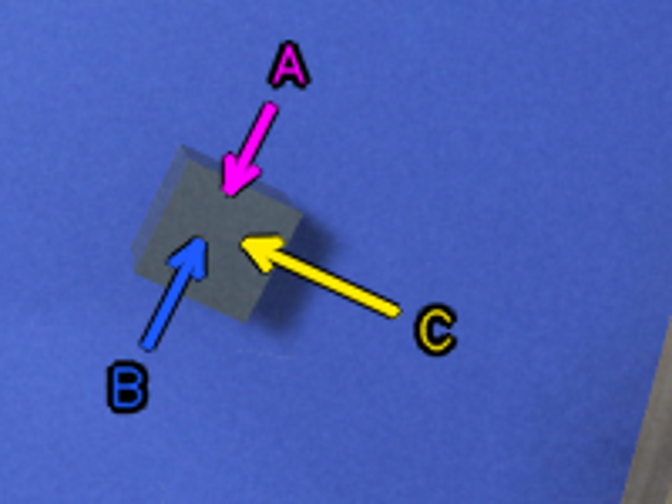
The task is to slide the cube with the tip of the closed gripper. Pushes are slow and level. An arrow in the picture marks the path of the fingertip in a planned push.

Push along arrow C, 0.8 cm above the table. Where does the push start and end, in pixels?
From (393, 311) to (247, 243)

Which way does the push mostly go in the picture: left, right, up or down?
left

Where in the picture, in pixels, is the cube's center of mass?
(211, 230)

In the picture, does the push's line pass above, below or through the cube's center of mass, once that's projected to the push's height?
Through it

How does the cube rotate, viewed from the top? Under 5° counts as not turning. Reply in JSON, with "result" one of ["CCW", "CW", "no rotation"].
{"result": "no rotation"}
